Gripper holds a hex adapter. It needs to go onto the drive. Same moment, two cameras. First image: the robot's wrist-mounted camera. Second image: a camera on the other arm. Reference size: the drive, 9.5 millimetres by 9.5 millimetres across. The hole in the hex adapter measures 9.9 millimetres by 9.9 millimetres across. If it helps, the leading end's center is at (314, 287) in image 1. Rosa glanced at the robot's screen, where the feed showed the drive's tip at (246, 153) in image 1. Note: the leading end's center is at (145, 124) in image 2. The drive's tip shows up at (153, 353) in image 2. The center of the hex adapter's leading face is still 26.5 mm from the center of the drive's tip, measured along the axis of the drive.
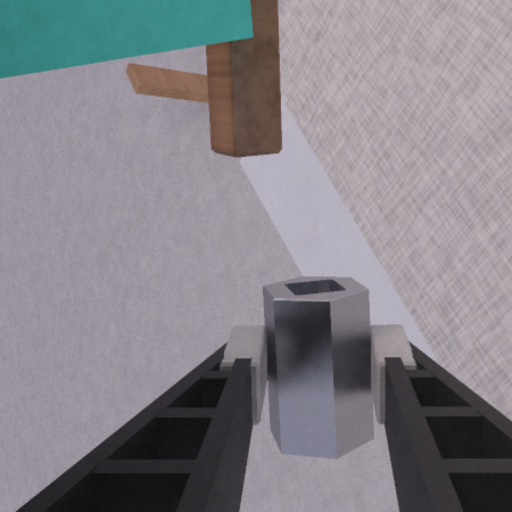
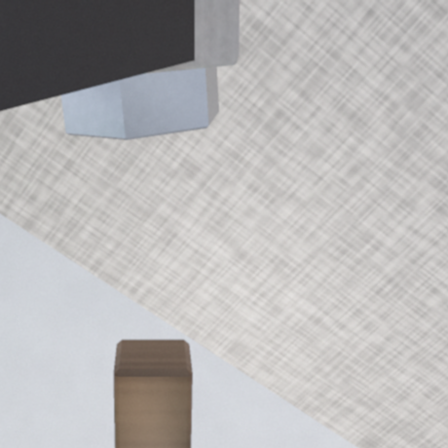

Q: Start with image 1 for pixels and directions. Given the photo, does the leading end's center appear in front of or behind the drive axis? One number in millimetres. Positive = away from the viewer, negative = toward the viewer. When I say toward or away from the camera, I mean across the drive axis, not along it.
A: 6

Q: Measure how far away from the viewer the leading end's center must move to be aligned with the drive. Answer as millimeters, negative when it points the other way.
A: -6

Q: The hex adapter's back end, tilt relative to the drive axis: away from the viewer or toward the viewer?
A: Toward

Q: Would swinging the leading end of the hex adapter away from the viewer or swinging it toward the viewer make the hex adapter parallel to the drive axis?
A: Toward

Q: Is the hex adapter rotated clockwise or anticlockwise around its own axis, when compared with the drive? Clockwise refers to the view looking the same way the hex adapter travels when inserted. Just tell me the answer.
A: Anticlockwise

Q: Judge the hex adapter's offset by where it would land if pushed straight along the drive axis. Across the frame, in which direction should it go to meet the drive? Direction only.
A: left

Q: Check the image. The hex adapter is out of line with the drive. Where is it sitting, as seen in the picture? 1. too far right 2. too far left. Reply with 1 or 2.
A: 1
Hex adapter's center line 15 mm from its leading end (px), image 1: (318, 363)
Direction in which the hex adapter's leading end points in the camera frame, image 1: [-0.05, -0.99, -0.12]
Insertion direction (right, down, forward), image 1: [-0.02, -0.98, -0.20]
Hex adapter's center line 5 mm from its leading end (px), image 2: (141, 85)
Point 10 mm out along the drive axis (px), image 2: (153, 278)
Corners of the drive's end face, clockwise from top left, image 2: (121, 339), (184, 339), (186, 368), (119, 368)
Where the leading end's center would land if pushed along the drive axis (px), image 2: (145, 312)
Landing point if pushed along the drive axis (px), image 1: (311, 147)

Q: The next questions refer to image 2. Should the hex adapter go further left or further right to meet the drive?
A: right

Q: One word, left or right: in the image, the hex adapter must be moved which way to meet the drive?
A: right

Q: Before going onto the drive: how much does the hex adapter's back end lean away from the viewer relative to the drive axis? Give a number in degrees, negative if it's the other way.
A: -2

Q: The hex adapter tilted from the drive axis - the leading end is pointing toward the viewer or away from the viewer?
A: Away
